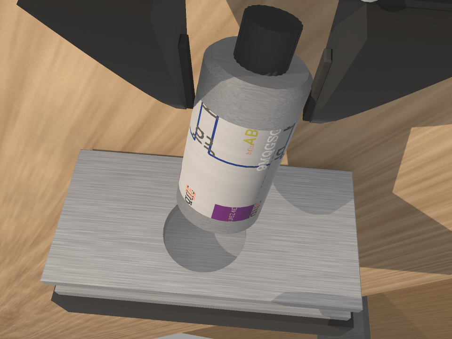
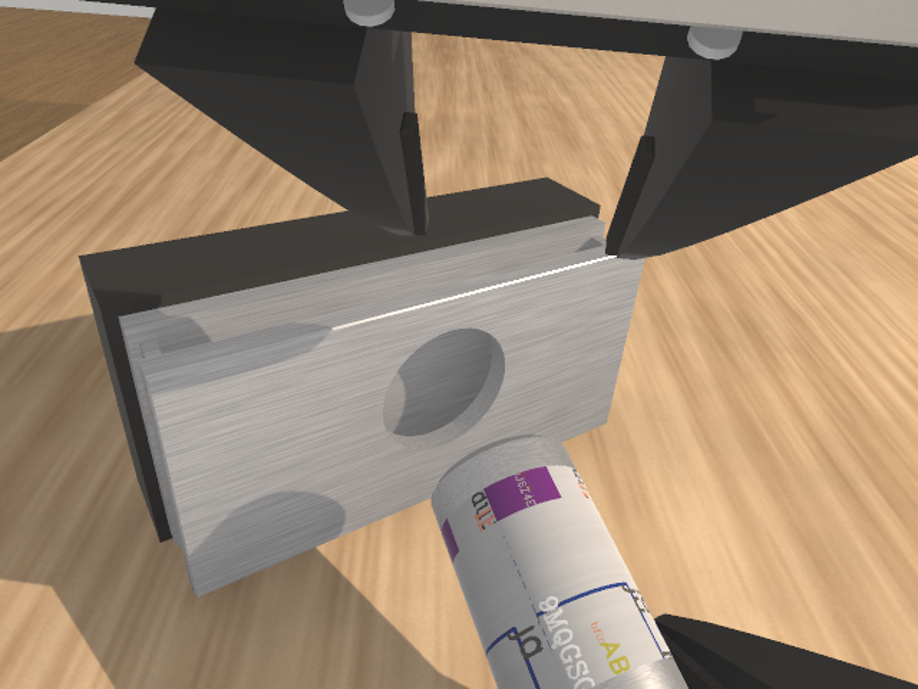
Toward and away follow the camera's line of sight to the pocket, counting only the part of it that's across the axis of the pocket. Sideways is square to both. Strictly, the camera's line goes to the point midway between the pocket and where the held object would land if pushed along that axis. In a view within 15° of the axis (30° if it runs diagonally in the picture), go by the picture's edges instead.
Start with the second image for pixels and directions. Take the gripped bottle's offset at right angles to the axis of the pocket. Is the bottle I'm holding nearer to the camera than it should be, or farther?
It's nearer than it should be.

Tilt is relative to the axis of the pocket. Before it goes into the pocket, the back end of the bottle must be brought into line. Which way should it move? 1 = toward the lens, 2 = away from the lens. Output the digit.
1

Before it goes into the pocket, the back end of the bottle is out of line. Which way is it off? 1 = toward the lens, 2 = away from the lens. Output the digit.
2

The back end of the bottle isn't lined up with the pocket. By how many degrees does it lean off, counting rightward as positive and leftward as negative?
-18°

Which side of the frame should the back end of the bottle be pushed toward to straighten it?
Right

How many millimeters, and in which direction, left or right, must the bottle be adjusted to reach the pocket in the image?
4.5 mm, right
